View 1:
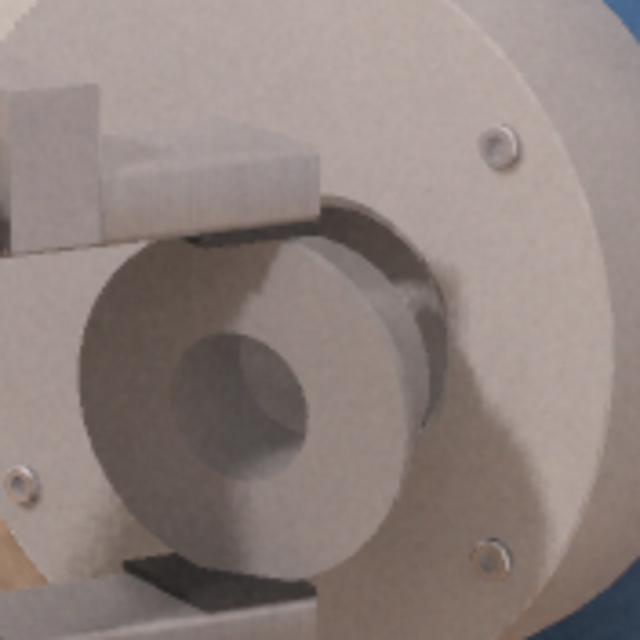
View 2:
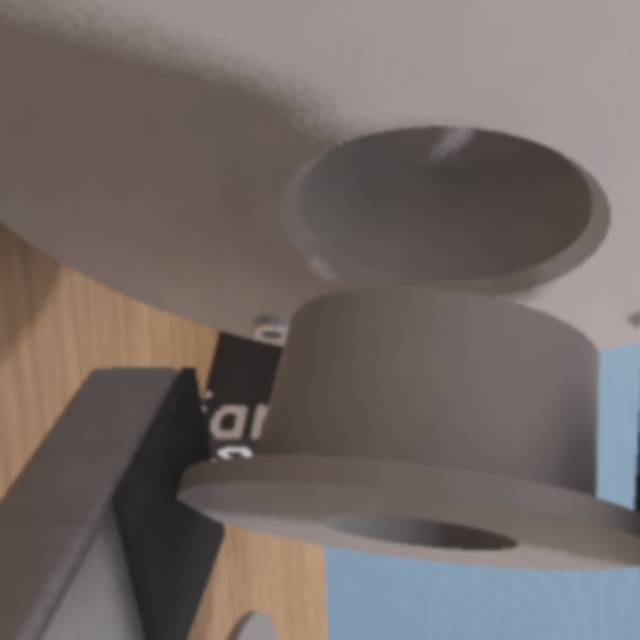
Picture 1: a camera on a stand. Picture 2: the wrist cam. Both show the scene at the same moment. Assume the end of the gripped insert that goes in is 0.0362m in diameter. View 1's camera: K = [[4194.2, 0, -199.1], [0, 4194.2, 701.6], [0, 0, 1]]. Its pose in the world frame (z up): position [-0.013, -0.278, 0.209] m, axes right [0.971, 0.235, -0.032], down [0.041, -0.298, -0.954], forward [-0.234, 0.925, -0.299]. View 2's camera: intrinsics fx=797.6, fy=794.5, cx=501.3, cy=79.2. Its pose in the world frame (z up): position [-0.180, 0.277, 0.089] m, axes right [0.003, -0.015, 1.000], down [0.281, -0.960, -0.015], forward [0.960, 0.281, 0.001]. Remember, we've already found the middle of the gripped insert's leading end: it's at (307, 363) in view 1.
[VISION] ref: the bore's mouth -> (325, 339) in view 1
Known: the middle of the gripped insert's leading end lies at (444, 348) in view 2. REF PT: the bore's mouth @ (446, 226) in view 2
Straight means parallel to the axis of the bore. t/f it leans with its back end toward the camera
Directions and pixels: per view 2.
false
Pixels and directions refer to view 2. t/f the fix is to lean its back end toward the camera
true
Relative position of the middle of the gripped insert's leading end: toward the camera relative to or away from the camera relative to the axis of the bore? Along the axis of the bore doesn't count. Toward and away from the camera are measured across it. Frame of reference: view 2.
Away
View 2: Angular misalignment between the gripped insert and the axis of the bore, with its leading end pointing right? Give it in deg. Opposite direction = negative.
6
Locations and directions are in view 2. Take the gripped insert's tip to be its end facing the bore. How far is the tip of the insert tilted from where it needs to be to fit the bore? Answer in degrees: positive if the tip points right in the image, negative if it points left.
+6°
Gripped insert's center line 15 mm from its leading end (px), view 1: (253, 397)
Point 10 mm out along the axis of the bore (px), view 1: (286, 353)
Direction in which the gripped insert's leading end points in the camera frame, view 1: [0.56, -0.36, 0.75]
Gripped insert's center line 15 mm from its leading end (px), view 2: (425, 488)
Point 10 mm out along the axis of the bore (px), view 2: (443, 301)
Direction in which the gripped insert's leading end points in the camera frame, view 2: [0.09, -0.79, 0.60]
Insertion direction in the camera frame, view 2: [-0.01, -0.75, 0.66]
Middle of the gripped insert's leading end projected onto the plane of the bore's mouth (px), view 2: (448, 248)
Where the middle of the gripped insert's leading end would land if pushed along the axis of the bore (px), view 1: (358, 344)
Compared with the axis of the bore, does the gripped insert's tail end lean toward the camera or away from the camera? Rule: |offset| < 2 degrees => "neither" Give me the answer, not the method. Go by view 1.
neither
